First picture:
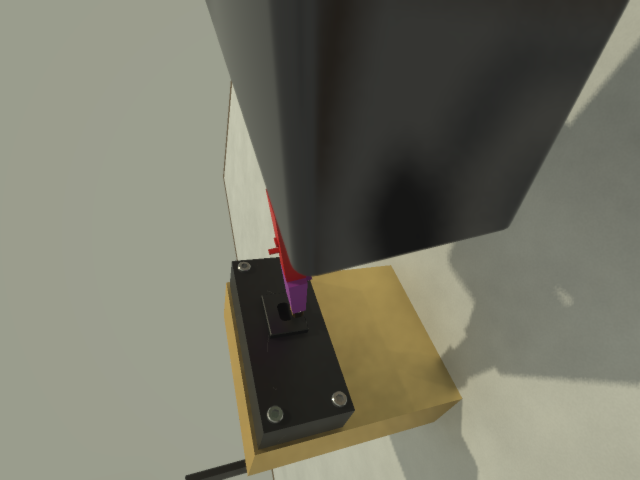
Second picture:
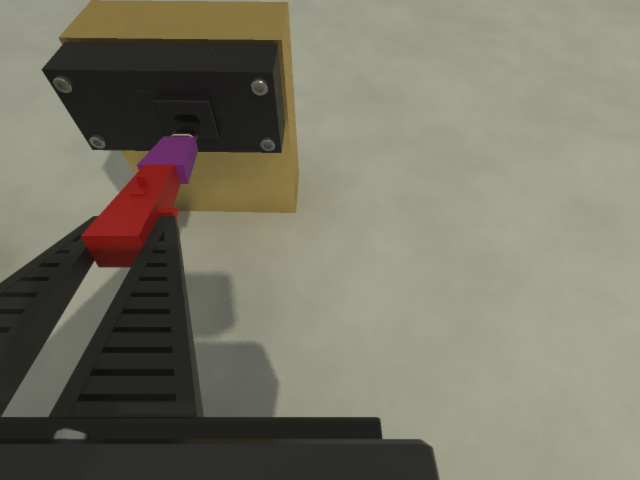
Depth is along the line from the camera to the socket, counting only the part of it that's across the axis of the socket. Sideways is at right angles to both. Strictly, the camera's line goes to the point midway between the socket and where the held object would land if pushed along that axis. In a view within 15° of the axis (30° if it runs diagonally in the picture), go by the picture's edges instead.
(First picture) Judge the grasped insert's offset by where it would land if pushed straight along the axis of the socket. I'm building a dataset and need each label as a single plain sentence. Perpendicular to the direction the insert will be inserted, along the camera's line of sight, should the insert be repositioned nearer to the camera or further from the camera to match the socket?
It should be repositioned nearer to the camera.
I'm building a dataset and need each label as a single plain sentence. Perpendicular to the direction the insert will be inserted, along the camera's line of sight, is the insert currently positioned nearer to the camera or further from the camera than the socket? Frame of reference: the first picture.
It is positioned further from the camera.
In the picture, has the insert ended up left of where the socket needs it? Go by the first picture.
No
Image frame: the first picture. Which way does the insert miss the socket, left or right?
right
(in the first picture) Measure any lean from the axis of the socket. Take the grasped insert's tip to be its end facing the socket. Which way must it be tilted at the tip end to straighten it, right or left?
left
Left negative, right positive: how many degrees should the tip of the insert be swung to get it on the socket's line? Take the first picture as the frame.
-12°
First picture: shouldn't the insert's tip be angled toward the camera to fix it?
yes
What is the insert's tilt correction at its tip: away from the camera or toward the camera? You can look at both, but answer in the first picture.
The tip needs 5° toward the camera.
